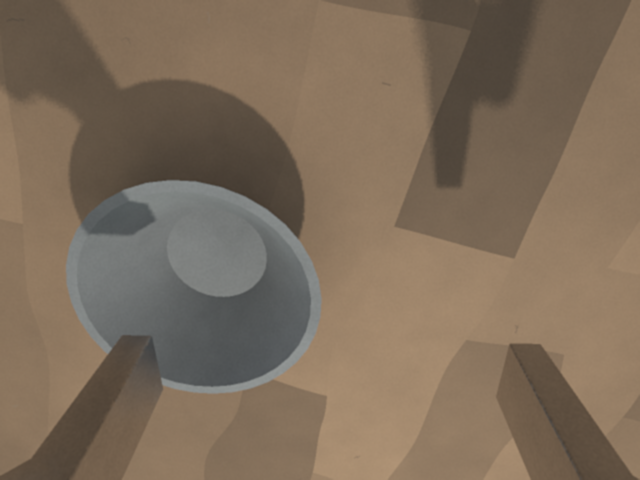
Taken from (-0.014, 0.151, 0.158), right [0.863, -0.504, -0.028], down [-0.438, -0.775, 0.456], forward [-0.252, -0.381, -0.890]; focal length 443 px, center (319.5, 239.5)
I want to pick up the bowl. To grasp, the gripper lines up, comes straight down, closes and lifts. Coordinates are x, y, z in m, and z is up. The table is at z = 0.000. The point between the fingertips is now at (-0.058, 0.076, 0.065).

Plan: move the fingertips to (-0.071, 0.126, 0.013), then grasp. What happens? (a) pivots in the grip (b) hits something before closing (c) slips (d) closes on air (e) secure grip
c
